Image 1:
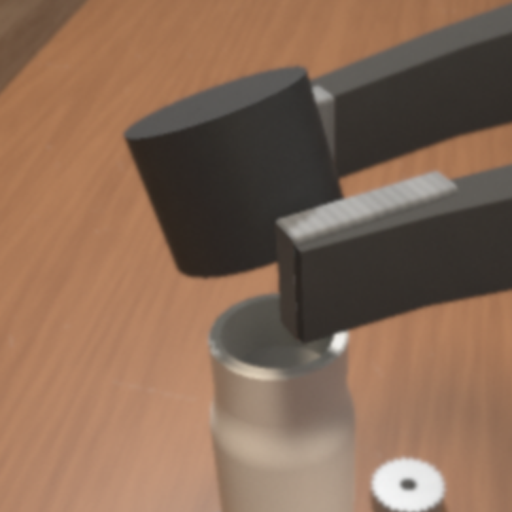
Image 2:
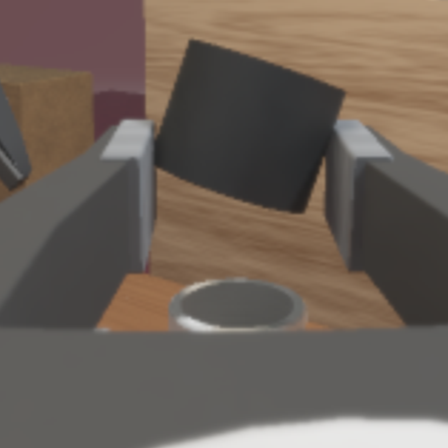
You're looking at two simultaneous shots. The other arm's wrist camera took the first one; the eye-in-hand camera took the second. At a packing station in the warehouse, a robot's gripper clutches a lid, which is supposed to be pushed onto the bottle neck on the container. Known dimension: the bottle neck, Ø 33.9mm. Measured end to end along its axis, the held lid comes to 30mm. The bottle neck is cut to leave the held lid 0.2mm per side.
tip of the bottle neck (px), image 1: (277, 332)
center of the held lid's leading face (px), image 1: (261, 237)
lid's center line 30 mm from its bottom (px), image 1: (214, 101)
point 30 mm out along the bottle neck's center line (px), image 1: (271, 223)
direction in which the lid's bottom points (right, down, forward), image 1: [0.31, 0.83, 0.46]
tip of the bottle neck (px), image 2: (237, 303)
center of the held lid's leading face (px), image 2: (227, 185)
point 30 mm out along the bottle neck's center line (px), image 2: (238, 185)
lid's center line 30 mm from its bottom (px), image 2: (268, 65)
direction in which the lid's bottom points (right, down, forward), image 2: [-0.32, 0.94, 0.08]
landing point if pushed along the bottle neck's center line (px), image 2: (227, 297)
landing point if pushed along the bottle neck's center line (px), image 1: (268, 342)
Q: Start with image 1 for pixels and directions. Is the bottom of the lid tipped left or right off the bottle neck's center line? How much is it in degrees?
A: right, 15 degrees
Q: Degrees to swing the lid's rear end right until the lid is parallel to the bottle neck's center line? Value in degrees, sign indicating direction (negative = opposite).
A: 15
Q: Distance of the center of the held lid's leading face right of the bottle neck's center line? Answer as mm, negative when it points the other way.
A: -2
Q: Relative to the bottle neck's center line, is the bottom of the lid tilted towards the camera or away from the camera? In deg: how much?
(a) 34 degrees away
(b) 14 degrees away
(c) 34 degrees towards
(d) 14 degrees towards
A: d
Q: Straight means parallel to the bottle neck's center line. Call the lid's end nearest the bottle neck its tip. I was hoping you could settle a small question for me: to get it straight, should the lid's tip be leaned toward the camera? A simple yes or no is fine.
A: No
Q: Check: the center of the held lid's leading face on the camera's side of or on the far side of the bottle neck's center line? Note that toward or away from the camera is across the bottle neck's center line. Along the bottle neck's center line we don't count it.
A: camera's side
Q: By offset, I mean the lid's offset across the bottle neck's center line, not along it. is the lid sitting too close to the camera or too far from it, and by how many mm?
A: too close to the camera, 4 mm
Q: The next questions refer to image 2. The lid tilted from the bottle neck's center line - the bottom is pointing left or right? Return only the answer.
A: left
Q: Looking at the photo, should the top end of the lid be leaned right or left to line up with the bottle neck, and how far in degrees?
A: Left, 18°
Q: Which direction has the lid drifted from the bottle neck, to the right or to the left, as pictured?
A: It has drifted to the left.
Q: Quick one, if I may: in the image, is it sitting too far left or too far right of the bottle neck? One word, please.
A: left
